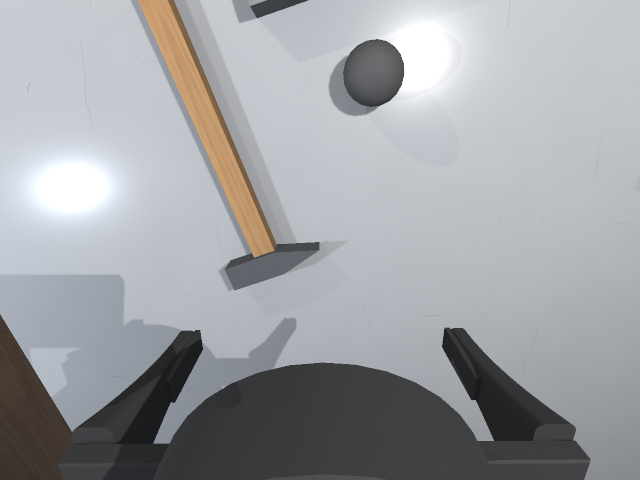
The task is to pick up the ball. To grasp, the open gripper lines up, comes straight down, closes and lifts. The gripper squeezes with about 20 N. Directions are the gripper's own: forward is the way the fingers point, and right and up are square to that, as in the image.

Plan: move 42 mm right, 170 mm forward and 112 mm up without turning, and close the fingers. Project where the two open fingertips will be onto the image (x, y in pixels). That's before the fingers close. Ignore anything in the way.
(309, 89) and (436, 87)

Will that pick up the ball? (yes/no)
yes

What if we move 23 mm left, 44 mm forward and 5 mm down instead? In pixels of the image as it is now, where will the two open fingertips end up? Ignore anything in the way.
(187, 299) and (370, 298)

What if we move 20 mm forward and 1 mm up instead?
(216, 311) and (428, 309)

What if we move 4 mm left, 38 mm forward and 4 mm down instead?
(220, 302) and (409, 300)

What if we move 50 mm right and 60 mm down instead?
(323, 446) and (535, 444)
